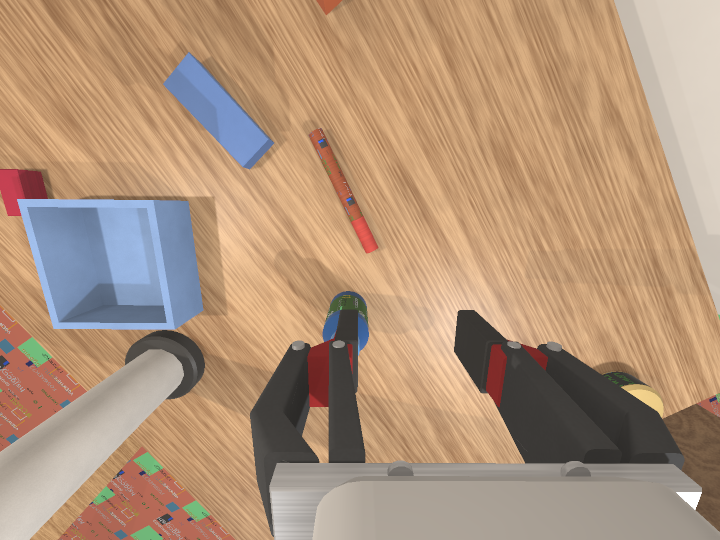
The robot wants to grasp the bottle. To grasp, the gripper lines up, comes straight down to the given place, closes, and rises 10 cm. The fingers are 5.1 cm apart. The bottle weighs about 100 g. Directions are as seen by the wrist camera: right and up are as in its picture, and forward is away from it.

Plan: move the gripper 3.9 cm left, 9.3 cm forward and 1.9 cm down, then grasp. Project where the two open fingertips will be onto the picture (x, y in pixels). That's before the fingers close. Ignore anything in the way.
(314, 329) and (372, 329)

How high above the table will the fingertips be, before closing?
10.3 cm

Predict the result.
The fingers miss it, and close on air.

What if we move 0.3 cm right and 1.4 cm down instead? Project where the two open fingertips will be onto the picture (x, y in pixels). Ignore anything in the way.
(364, 357) and (461, 357)

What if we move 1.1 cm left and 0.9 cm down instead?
(336, 348) and (434, 349)

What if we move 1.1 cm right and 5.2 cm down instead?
(379, 429) and (477, 430)

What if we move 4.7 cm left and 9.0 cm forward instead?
(303, 307) and (363, 307)
